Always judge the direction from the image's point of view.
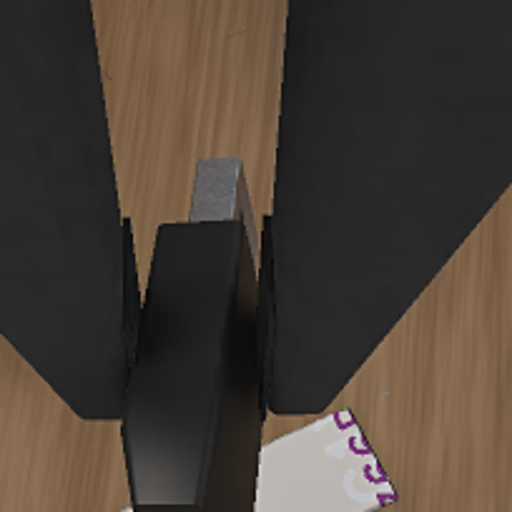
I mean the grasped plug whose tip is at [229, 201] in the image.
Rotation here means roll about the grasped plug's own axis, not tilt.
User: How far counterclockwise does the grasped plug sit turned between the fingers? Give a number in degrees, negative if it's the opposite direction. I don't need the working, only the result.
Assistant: 10

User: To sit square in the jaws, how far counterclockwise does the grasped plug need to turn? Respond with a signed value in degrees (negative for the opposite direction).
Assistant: -10
